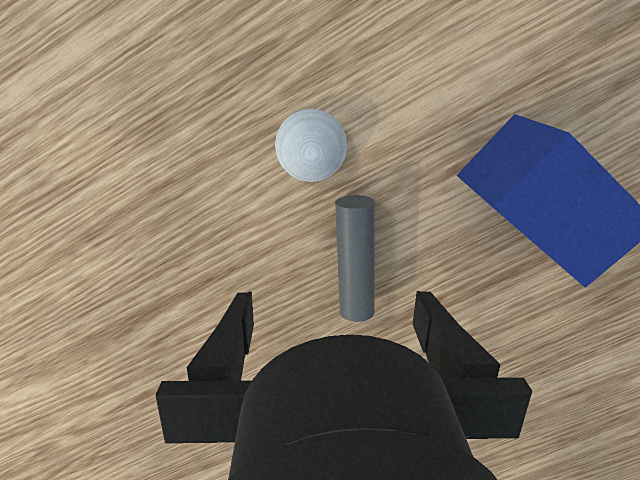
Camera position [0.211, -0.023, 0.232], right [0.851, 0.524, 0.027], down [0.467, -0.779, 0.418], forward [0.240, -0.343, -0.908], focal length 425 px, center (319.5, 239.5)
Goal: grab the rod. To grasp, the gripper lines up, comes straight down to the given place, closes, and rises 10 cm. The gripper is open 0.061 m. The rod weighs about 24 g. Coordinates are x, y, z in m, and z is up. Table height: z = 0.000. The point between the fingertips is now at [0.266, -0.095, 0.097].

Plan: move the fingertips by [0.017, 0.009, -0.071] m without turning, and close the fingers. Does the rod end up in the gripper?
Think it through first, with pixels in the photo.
Open fingertips: [304, 234] and [418, 234]
Their height above the table: 0.026 m
Way in: clear.
Between the pads: nothing. They close 0.004 m short of it.
Answer: No.

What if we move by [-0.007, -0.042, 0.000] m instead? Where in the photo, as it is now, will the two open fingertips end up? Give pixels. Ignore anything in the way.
[188, 375] and [338, 374]

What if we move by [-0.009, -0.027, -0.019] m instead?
[210, 319] and [351, 318]
